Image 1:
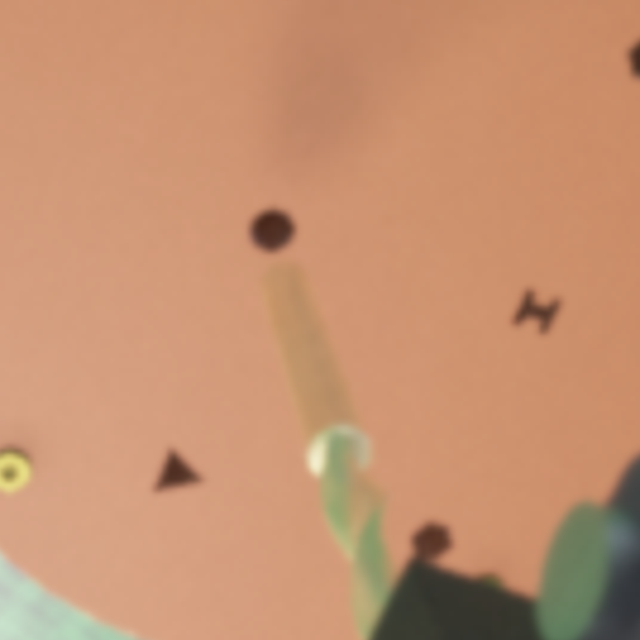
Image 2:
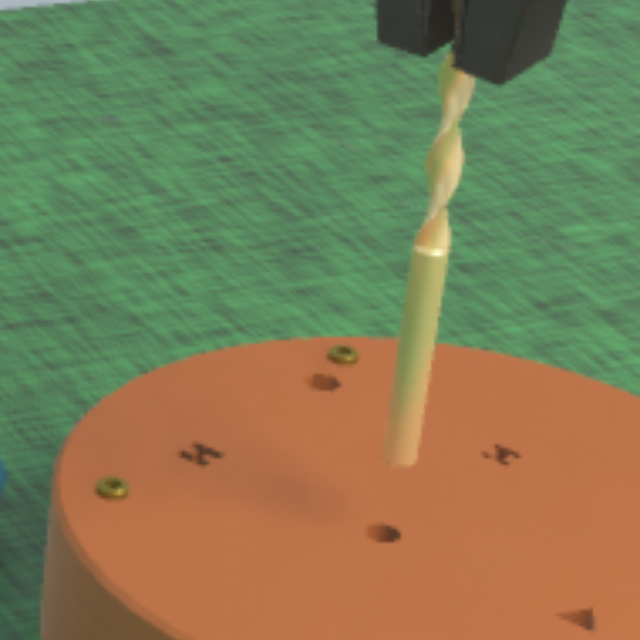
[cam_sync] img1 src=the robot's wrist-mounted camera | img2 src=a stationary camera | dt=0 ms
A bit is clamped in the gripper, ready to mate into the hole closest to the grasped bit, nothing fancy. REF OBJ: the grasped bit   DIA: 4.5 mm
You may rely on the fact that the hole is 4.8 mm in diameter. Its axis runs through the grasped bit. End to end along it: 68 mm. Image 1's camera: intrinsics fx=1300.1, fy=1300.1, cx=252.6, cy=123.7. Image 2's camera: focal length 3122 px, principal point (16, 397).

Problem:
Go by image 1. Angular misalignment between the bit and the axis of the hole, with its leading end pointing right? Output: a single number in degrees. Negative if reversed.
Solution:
0
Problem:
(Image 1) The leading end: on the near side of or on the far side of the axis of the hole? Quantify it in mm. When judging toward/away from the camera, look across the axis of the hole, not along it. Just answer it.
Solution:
far side, 0.6 mm
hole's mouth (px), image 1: (272, 230)
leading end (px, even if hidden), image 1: (283, 281)
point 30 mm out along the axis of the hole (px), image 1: (318, 371)
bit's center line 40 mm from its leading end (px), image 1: (367, 537)
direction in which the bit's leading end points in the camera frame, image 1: [-0.11, -0.30, 0.95]
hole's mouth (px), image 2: (382, 533)
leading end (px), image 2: (398, 461)
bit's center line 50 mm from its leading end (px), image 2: (453, 98)
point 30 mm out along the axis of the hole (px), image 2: (413, 326)
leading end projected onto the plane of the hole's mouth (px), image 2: (387, 535)
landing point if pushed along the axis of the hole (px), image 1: (269, 236)
